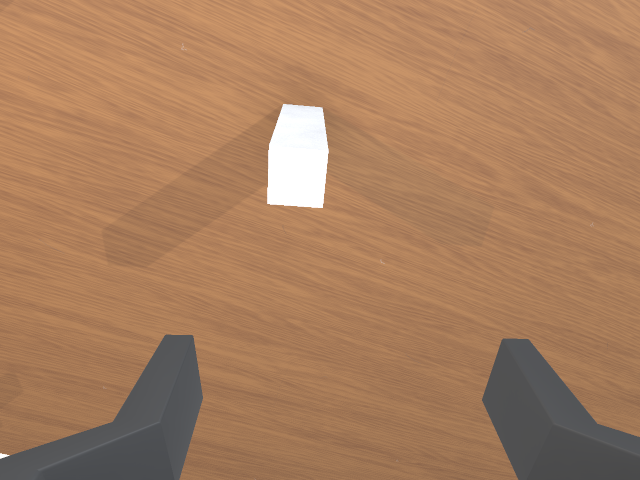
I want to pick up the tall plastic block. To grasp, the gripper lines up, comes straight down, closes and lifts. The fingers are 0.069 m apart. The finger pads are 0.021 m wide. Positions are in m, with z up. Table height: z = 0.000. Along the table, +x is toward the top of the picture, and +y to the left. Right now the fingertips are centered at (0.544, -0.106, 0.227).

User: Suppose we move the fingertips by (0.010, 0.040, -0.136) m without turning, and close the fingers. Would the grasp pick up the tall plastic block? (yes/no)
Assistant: no

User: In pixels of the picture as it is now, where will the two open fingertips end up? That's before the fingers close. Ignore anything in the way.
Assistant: (184, 156) and (316, 160)

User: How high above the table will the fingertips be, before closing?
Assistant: 0.091 m

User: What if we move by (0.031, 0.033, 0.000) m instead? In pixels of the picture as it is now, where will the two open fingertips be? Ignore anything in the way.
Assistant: (2, 257) and (357, 263)

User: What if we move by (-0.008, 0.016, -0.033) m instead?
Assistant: (178, 307) and (396, 310)

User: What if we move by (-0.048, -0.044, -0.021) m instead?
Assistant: (365, 422) and (564, 423)

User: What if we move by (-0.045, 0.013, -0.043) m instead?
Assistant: (208, 368) and (388, 369)
